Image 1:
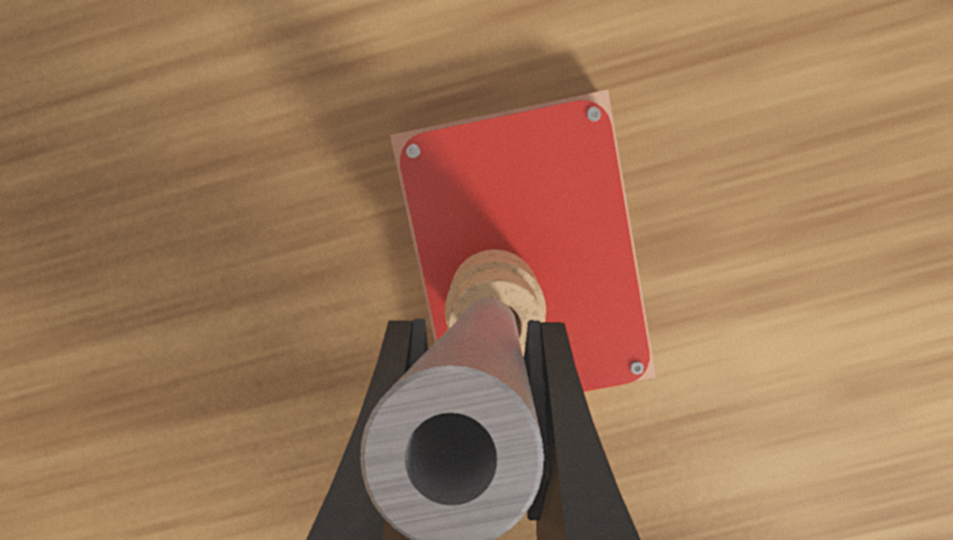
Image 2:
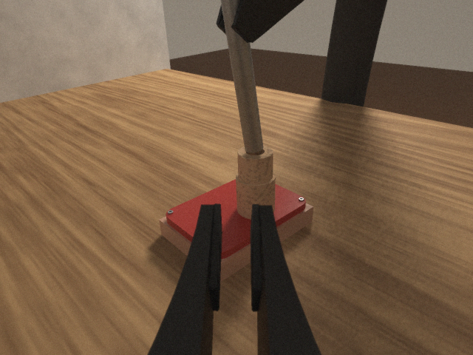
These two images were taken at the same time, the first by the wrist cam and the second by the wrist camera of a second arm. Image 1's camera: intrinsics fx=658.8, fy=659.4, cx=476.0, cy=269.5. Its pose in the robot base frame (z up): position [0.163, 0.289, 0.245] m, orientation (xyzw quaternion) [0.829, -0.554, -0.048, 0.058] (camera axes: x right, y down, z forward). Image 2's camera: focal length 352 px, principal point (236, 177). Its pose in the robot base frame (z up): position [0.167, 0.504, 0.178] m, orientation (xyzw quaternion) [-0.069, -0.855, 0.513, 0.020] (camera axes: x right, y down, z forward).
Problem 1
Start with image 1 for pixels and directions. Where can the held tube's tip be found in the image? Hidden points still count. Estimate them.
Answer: (489, 323)
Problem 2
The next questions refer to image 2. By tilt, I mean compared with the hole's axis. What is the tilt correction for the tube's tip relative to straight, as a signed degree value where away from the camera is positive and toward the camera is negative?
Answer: -6°
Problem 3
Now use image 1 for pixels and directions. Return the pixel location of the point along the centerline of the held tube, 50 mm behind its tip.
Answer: (483, 344)
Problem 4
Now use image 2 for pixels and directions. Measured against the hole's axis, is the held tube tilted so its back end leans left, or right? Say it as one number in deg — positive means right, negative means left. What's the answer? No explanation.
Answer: -7
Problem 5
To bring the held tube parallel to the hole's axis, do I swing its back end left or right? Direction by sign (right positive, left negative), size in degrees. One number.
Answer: +7
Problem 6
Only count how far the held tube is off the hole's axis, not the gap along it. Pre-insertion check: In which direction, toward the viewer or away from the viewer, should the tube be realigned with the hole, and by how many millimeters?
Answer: Away from the viewer, 2.7 mm
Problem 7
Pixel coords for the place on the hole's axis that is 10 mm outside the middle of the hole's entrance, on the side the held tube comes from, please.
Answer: (255, 138)
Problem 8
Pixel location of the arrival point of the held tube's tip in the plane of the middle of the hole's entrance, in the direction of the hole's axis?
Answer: (254, 152)
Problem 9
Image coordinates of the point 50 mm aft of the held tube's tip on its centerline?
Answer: (244, 80)
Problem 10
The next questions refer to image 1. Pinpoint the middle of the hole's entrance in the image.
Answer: (496, 327)
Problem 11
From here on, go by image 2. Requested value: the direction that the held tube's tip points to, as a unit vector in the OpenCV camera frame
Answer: [0.15, 0.82, 0.55]
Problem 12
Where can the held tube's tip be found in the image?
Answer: (254, 147)
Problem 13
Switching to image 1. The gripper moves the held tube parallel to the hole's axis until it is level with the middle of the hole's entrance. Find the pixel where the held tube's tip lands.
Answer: (489, 320)
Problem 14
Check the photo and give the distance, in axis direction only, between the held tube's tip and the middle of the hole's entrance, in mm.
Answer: 4.0 mm
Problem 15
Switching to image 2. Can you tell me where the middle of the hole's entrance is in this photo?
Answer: (255, 151)
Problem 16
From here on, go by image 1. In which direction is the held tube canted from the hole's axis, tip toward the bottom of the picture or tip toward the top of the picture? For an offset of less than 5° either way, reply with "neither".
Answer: Down
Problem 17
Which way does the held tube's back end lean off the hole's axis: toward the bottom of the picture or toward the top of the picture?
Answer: Up
